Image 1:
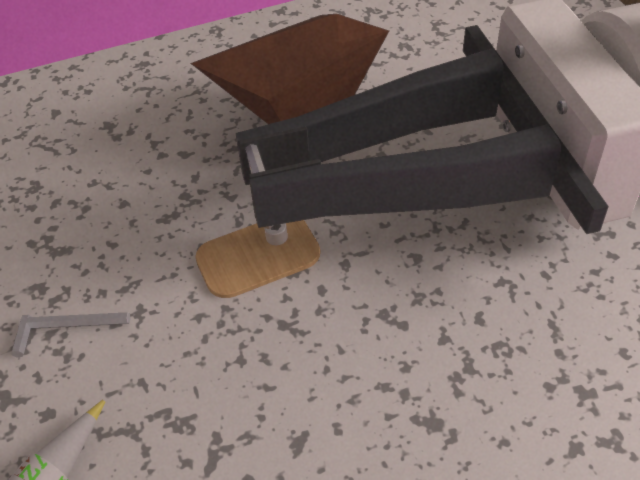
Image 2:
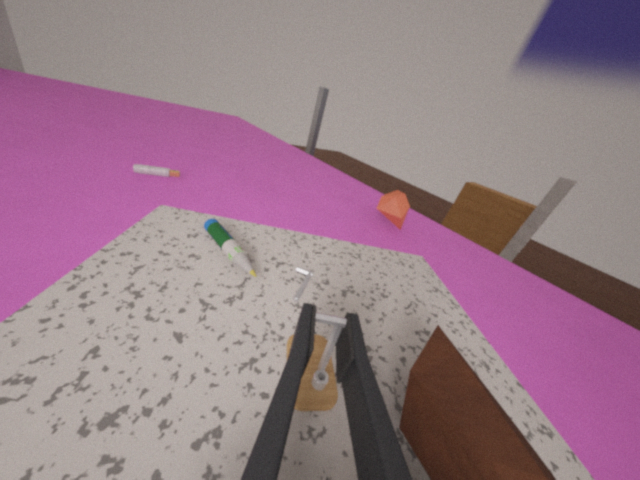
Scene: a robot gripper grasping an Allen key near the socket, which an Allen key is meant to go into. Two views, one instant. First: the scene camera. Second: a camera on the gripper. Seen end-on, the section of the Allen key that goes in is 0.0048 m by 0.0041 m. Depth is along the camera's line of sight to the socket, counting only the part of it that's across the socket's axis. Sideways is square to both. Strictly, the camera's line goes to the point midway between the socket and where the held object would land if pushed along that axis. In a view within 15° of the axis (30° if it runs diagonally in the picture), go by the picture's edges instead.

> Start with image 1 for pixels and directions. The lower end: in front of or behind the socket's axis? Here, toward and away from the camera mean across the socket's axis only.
in front
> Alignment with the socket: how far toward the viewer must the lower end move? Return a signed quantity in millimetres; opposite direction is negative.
-1.2
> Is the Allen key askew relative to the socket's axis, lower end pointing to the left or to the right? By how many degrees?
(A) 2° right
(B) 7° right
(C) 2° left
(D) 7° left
A
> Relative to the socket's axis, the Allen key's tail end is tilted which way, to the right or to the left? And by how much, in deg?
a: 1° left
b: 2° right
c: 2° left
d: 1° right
c
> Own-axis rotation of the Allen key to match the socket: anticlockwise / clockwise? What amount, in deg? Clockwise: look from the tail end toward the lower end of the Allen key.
anticlockwise, 9°
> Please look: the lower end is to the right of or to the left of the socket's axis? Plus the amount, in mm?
left, 2.8 mm
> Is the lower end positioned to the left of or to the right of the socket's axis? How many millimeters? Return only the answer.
left, 2.8 mm
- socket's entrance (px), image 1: (275, 226)
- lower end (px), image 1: (268, 225)
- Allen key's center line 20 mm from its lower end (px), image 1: (260, 190)
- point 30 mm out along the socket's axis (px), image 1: (267, 171)
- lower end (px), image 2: (321, 368)
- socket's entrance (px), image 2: (321, 376)
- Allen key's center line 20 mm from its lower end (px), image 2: (330, 346)
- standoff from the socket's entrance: 2.4 mm
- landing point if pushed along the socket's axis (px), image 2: (320, 371)
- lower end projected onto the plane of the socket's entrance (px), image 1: (268, 229)
